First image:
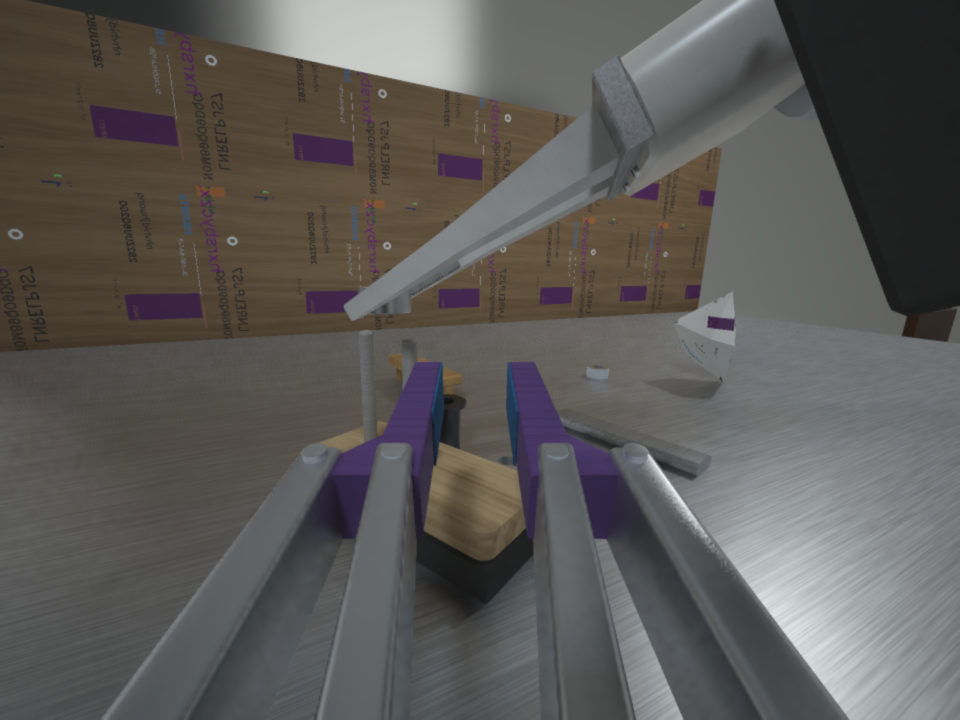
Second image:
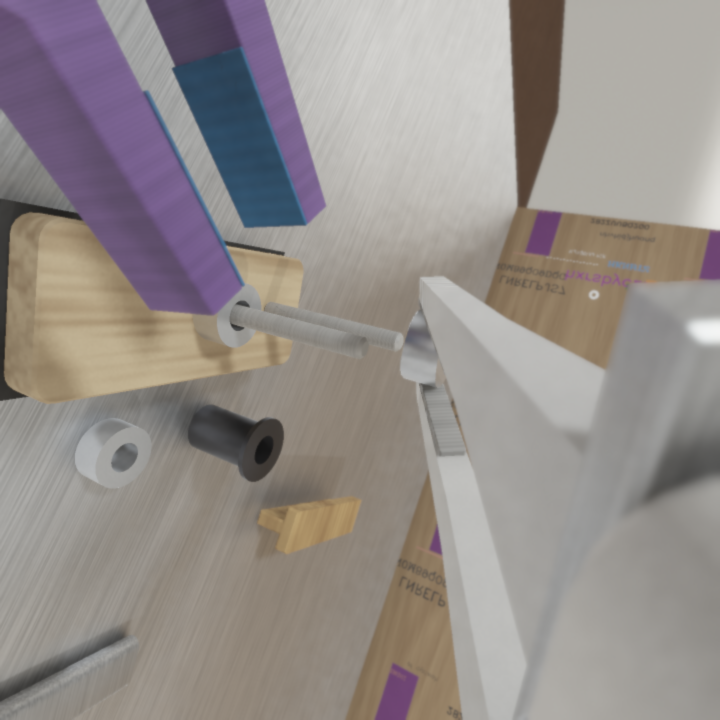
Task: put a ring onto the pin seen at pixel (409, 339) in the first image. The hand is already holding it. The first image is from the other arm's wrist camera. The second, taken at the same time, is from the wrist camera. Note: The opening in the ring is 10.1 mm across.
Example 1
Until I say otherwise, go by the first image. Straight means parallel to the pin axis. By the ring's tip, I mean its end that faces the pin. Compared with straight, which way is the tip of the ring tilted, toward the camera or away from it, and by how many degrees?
Toward the camera, 3°
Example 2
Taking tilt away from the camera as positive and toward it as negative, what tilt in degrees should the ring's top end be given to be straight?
-3°
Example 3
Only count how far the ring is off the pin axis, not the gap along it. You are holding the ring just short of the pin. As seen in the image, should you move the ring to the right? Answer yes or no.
Yes
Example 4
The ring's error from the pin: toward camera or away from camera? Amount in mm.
Away from camera, 5 mm.
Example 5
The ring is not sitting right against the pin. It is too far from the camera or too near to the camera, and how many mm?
Too far from the camera, by 5 mm.
